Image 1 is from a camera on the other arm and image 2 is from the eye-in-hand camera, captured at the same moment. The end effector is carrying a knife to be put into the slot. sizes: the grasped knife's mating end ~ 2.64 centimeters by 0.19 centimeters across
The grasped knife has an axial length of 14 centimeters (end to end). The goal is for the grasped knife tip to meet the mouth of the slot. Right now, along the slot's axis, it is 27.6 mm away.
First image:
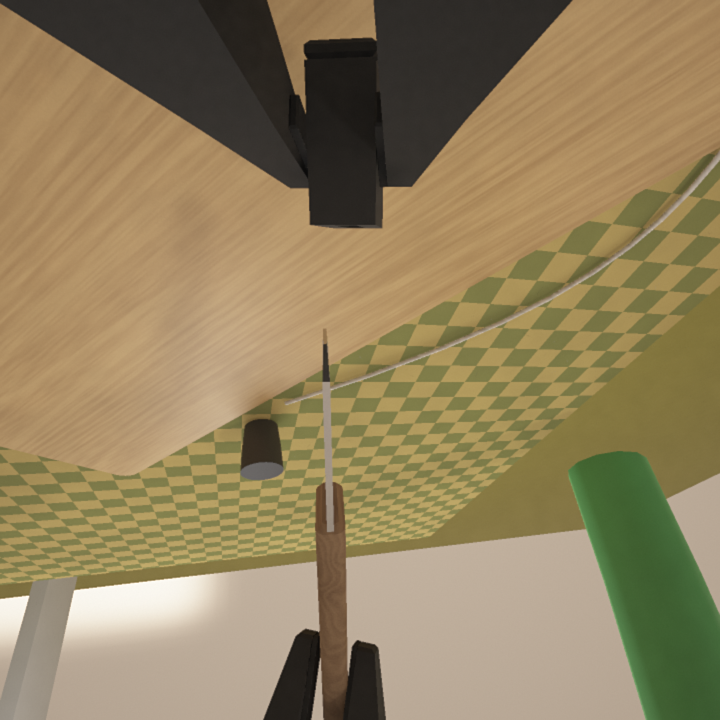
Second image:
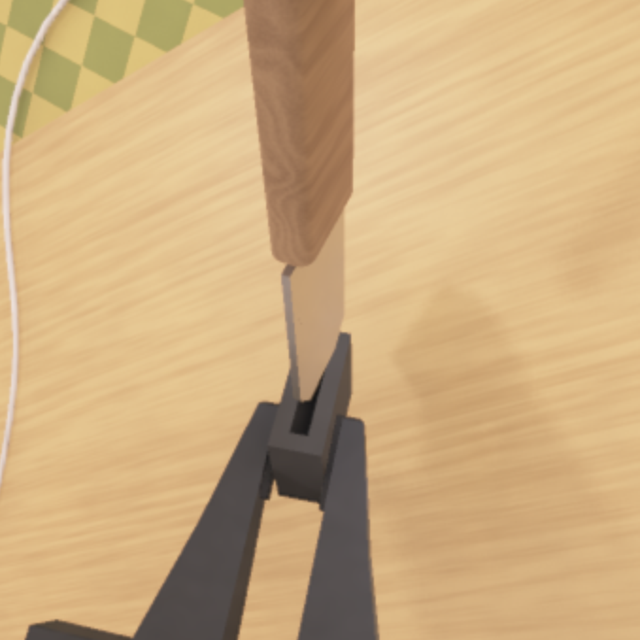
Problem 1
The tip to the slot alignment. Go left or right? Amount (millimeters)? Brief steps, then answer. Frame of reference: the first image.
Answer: Tip at [324, 335], slot at [352, 227]
Gap along the axis ≈ 27.6 mm
Pushed straight in, it lands at [322, 226]
Its miss has a component of 29.9 px left
Scale that way ≈ 3.88 px/mm
Offset = 29.9 / 3.88 = 7.7 mm
So: right, 7.7 mm

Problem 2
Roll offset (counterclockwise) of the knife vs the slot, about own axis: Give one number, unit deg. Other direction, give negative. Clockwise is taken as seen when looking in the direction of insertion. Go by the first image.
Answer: -10

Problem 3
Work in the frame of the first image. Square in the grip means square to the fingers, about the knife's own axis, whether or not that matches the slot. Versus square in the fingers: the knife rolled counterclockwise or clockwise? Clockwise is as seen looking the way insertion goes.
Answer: clockwise

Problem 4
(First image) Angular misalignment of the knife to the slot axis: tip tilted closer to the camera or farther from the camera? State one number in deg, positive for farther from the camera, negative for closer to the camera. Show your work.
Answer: If it were straight, the knife would be seen about 103° from end-on
It's seen about 105° from end-on
Its tail end leans 105 - 103 = 2° farther from the camera, so its tip points closer to the camera
So: -2

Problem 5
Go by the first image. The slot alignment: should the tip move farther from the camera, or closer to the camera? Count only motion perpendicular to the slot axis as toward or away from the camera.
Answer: farther

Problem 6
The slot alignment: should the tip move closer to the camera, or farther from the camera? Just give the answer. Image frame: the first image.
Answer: farther
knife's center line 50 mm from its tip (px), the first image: [329, 495]
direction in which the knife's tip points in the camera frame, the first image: [0.00, -0.95, -0.32]
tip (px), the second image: [320, 373]
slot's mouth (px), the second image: [311, 386]
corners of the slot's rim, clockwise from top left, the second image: [314, 341], [331, 344], [308, 436], [289, 432]
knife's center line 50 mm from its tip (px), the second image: [314, 233]
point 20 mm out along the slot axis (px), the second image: [307, 348]
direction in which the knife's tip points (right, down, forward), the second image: [0.02, 0.62, 0.78]
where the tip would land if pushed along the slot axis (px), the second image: [324, 424]

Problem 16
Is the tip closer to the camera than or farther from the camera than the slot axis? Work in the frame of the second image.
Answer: closer

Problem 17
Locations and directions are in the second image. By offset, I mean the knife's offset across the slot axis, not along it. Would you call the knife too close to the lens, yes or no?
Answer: Yes
